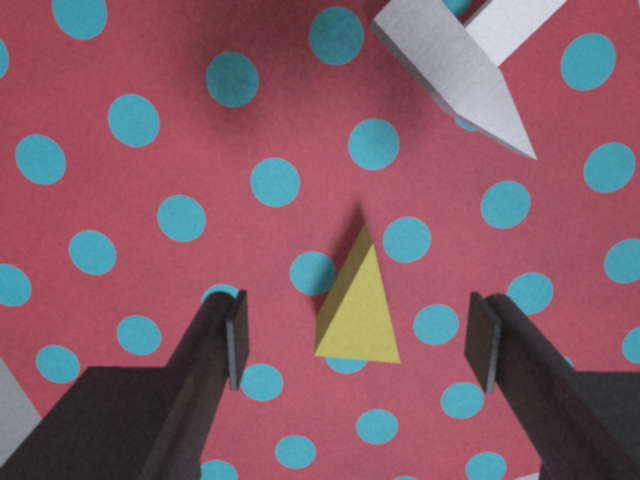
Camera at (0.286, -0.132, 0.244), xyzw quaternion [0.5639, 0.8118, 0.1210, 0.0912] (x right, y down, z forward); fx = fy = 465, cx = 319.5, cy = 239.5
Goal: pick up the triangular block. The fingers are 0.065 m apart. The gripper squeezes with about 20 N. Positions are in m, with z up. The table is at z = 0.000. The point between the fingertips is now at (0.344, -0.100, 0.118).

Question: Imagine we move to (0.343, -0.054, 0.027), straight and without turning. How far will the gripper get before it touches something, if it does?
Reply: About 0.090 m

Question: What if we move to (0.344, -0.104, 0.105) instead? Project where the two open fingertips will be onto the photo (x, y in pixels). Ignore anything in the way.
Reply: (246, 298) and (445, 300)

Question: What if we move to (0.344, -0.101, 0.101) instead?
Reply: (255, 296) and (449, 298)

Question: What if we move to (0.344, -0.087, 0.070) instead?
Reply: (298, 274) and (460, 276)
